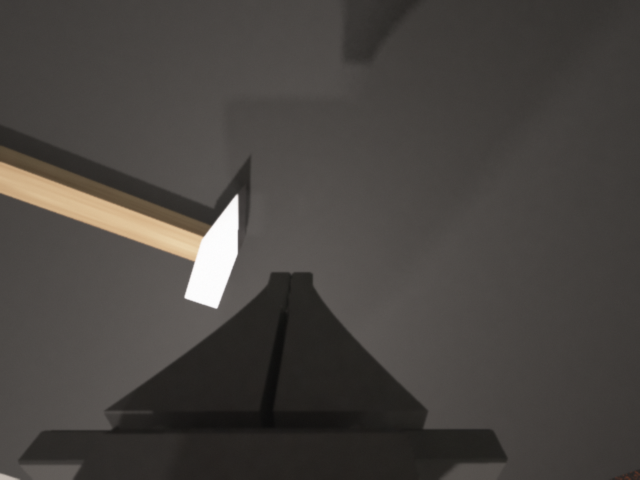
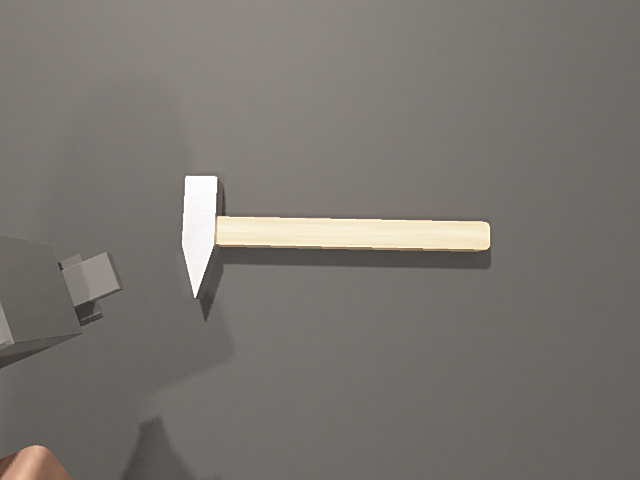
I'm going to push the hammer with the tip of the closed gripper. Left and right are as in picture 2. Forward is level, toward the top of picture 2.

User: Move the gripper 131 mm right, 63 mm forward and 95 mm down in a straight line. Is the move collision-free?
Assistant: No
